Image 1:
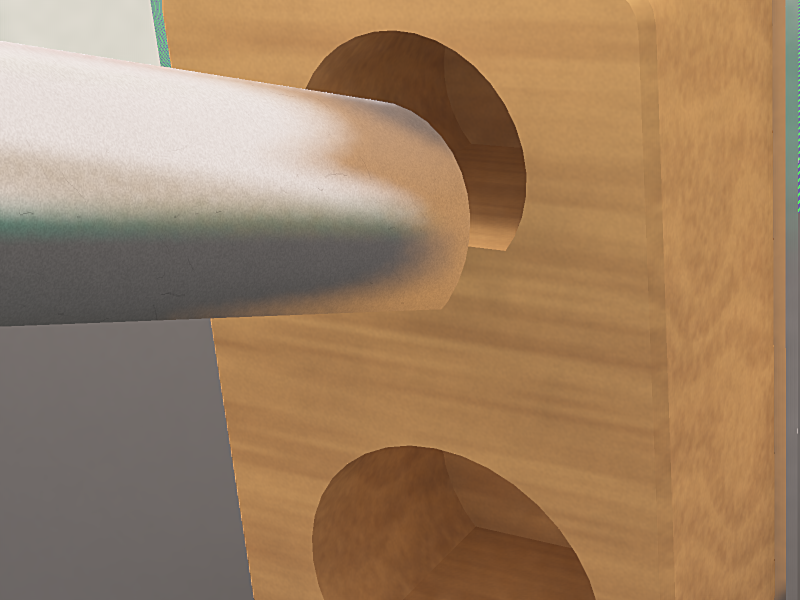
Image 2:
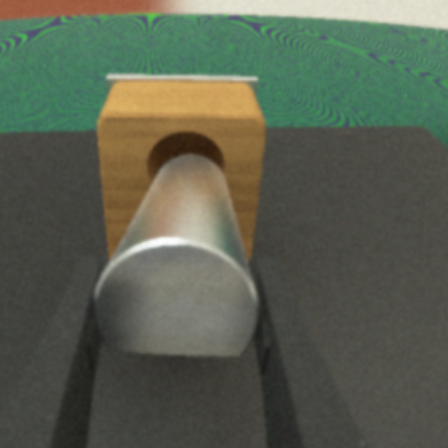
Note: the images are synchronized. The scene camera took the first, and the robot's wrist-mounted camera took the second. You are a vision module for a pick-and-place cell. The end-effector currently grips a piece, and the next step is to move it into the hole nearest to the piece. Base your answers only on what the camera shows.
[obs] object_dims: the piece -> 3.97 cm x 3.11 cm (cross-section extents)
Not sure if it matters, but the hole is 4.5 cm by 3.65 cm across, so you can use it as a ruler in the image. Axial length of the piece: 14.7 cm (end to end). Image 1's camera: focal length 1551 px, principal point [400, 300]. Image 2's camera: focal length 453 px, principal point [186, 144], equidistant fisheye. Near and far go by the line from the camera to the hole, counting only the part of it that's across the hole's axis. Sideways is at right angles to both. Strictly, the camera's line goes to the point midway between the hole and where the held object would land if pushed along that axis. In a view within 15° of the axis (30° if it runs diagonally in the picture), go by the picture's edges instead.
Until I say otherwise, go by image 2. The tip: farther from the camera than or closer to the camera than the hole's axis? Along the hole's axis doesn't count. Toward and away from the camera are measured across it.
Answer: Farther

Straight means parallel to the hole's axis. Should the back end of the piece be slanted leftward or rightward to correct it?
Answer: It should be slanted rightward.

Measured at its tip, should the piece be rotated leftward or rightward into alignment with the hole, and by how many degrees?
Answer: Leftward, 2°

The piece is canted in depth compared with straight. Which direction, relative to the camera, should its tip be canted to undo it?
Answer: Toward the camera

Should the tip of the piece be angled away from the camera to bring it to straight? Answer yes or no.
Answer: no

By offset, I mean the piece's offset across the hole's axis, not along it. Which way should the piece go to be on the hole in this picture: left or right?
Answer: left

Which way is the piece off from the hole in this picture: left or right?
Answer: right

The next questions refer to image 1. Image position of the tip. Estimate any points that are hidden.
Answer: [366, 225]

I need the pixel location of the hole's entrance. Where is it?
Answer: [407, 162]

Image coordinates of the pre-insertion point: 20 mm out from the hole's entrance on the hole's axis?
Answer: [342, 200]

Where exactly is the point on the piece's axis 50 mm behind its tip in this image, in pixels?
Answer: [150, 216]

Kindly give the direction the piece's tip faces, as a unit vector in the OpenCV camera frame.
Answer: [0.56, -0.02, 0.83]

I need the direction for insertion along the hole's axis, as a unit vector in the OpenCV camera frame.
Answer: [0.52, -0.37, 0.77]

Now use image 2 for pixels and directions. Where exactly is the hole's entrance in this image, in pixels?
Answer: [185, 166]

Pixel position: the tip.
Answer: [190, 189]

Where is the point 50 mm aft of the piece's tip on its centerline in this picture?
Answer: [187, 213]

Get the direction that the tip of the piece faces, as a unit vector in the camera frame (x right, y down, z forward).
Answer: [0.03, -0.11, 0.99]

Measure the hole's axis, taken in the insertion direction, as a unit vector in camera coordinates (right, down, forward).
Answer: [-0.01, -0.45, 0.89]

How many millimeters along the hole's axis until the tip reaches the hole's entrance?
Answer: 18 mm

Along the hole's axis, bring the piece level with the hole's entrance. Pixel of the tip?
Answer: [190, 173]

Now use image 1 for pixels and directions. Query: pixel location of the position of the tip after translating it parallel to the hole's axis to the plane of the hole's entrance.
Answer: [422, 190]
